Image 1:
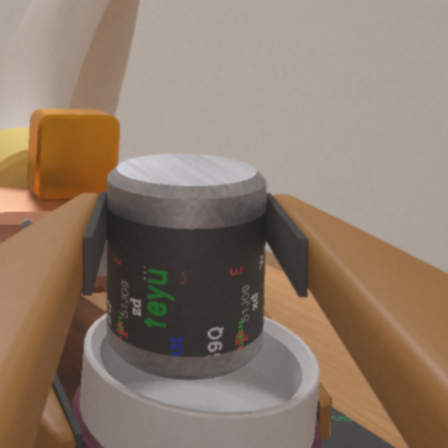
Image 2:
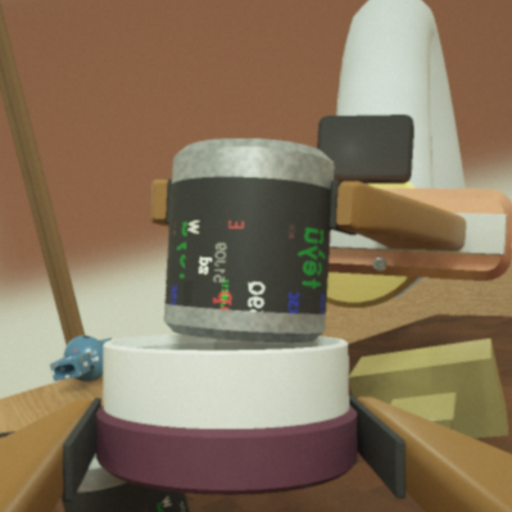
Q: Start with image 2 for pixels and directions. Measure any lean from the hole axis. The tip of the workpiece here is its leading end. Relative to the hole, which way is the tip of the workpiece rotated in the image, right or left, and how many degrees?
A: Left, 4.0 degrees

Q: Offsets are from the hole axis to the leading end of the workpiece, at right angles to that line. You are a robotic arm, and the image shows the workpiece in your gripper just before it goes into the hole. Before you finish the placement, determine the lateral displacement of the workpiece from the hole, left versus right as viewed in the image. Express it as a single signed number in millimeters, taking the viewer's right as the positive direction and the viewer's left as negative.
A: +3.8 mm
